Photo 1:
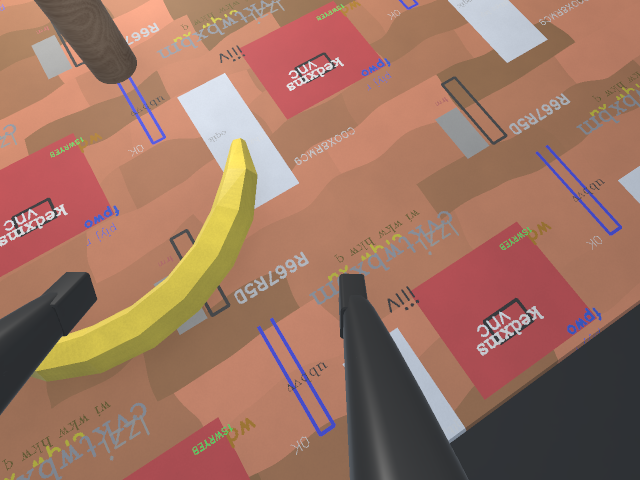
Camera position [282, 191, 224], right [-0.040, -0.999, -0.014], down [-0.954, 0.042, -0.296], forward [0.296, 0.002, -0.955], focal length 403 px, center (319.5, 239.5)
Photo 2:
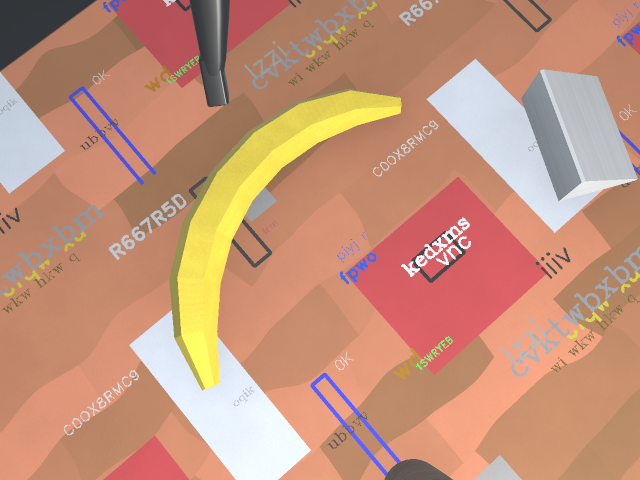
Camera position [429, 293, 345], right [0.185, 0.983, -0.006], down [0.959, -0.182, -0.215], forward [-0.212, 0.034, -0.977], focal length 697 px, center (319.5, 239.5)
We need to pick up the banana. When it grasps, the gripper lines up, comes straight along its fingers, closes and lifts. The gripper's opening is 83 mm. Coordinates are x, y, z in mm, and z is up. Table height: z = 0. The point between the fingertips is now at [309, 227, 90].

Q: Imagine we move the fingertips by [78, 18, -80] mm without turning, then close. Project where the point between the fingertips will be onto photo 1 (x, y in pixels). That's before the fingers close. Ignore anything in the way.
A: [226, 181]

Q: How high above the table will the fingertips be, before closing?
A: 10 mm

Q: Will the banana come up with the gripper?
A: Yes
